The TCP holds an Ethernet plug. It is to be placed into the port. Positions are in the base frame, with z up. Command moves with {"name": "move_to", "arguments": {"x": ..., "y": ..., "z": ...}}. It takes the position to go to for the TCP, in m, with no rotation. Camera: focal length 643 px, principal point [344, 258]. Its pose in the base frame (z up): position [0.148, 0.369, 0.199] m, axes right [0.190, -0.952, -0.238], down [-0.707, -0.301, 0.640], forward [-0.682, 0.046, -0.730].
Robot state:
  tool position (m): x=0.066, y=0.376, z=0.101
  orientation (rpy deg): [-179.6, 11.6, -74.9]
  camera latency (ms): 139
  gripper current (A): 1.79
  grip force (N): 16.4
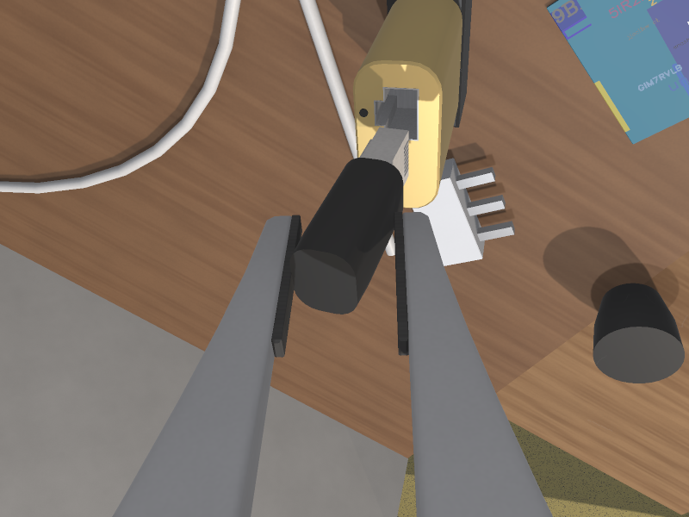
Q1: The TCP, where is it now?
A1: x=0.066, y=0.376, z=0.101

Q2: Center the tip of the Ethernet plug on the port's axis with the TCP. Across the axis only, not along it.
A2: {"name": "move_to", "arguments": {"x": 0.071, "y": 0.377, "z": 0.101}}

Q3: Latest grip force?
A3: 16.4 N
